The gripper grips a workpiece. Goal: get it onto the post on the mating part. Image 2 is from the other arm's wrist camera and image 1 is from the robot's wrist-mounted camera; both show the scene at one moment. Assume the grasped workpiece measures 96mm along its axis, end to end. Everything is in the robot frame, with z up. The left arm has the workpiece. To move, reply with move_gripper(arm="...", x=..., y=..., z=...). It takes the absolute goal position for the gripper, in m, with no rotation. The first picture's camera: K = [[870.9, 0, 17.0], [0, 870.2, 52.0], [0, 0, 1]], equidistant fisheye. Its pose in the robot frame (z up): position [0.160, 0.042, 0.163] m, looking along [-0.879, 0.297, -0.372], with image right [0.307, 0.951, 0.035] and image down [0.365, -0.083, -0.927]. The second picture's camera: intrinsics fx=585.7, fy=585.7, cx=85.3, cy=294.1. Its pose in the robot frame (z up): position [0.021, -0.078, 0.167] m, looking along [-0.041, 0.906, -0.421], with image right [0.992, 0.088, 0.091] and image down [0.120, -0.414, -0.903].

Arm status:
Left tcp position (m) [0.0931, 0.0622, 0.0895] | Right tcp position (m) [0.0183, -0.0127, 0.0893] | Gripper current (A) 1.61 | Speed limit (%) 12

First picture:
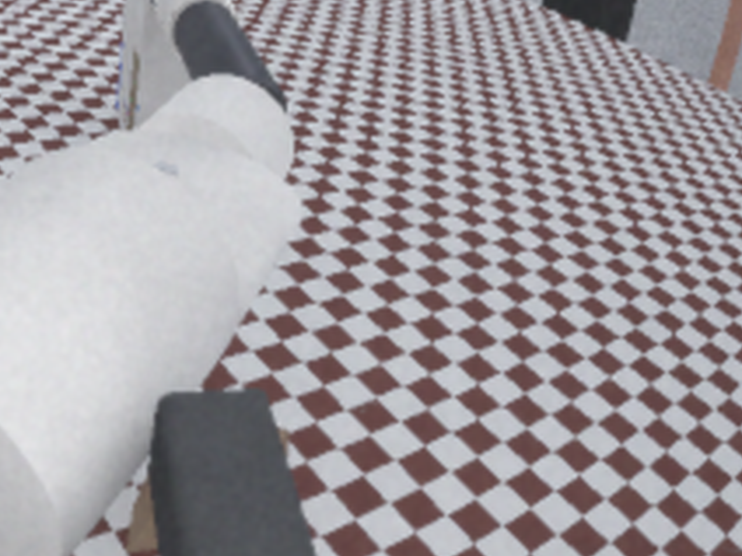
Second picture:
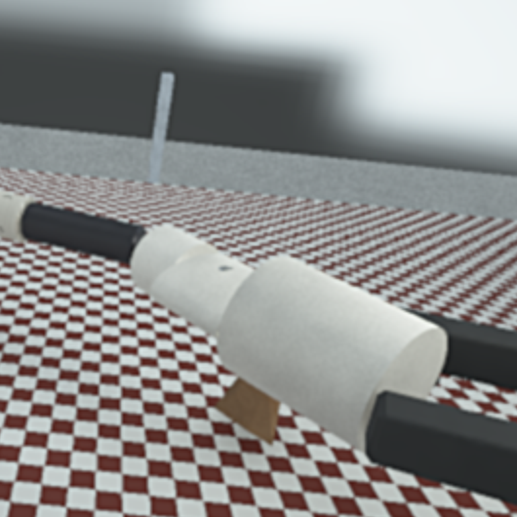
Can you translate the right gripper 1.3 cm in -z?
move_gripper(arm="right", x=0.0183, y=-0.0127, z=0.0763)
